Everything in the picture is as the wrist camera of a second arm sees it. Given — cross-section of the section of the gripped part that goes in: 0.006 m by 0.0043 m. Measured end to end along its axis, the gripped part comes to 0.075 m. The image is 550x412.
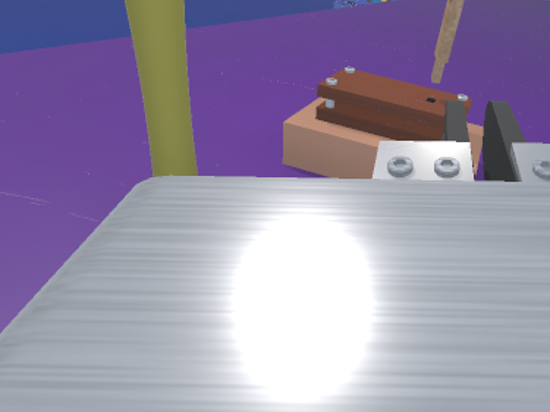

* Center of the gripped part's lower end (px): [435, 80]
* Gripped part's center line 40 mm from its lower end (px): [453, 10]
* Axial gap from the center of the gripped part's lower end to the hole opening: 10 mm
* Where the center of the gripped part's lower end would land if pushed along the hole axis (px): [431, 98]
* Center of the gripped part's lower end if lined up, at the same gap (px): [434, 82]
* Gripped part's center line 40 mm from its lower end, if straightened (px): [449, 7]

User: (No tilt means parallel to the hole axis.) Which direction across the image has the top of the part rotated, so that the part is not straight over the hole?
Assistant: Right

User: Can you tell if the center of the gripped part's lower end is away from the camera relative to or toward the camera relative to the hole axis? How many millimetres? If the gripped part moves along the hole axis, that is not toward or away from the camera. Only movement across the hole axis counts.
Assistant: Can't tell exactly from this view: somewhere between 5 mm toward and 5 mm away. I'd look again from closer, or from another side.

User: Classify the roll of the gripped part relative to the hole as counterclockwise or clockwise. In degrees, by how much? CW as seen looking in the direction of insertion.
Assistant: Can't tell exactly from this view: somewhere between 7.0 degrees clockwise and 57.0 degrees counterclockwise. I'd look again from closer, or from another side.

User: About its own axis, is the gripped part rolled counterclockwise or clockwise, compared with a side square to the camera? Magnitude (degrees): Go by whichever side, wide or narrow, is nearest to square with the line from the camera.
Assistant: Unclear from this view: probably between 12.0 degrees clockwise and 52.0 degrees counterclockwise. I'd look again from closer, or from another side.

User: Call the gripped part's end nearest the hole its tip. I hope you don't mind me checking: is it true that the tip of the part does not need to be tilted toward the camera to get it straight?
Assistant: No

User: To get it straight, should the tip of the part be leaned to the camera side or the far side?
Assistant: Lean it 7.4° to the camera side.
